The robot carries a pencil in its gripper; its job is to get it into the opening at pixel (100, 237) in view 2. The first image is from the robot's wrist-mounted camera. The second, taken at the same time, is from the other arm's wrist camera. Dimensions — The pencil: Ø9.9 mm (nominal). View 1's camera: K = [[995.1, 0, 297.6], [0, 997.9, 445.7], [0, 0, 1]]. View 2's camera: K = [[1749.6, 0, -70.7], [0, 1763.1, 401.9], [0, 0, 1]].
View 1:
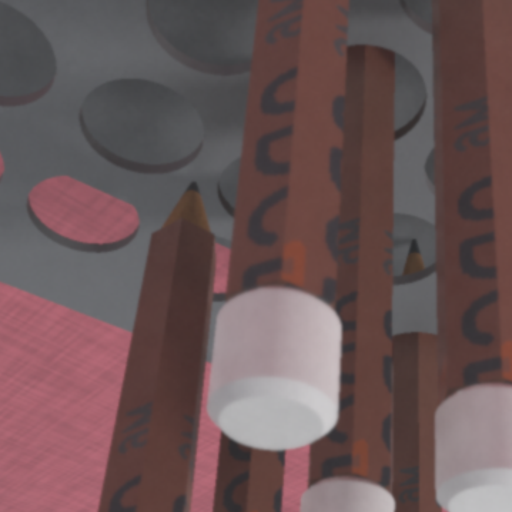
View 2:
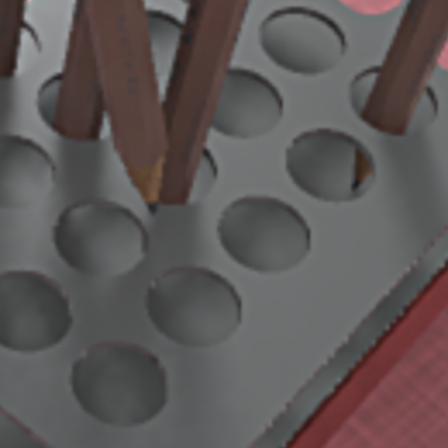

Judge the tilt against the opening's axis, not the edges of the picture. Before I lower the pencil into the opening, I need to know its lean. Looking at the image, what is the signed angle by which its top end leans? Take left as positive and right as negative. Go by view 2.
17°
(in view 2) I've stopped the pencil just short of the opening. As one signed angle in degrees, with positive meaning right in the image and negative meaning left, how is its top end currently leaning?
-17°
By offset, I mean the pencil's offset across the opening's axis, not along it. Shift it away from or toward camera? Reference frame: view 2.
Toward
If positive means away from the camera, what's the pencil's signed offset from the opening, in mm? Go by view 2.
+7.7 mm
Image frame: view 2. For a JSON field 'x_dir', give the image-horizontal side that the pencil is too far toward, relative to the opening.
right
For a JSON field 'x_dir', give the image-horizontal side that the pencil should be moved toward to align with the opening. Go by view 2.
left
